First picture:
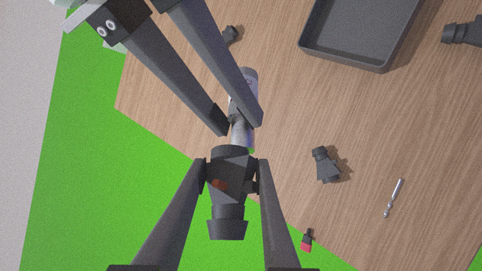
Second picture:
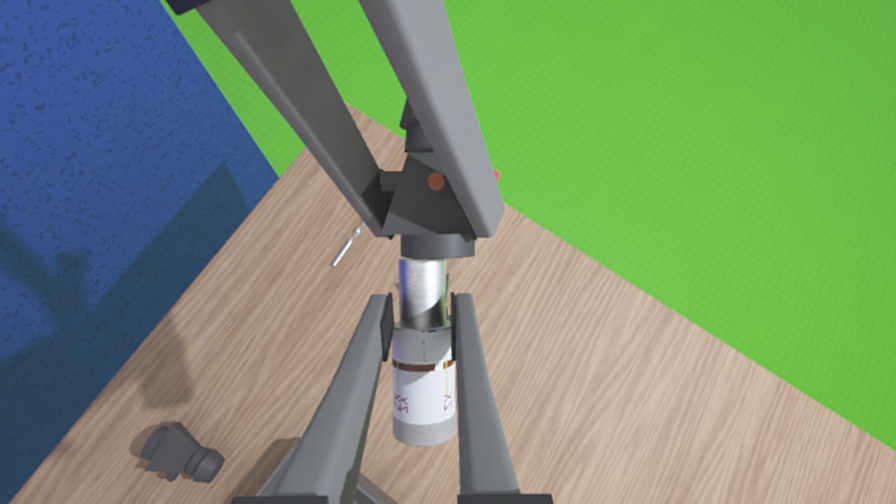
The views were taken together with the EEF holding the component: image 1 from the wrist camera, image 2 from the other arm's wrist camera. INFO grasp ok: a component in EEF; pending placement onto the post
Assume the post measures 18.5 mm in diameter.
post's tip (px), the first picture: [242, 151]
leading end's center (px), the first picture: [230, 151]
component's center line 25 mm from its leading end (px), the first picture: [228, 185]
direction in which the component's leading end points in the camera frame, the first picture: [0.02, -0.91, 0.41]
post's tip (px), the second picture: [421, 258]
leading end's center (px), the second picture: [437, 256]
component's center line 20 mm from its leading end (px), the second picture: [437, 203]
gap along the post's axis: 1.4 mm
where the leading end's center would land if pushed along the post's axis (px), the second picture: [437, 259]
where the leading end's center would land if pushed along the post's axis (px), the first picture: [230, 149]
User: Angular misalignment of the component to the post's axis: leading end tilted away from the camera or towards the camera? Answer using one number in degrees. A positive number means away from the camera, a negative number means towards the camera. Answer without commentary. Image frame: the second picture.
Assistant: 0
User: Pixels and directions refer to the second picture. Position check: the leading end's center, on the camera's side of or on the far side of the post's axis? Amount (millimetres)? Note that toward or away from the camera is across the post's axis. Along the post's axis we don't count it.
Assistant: 7.4 mm to the camera's side
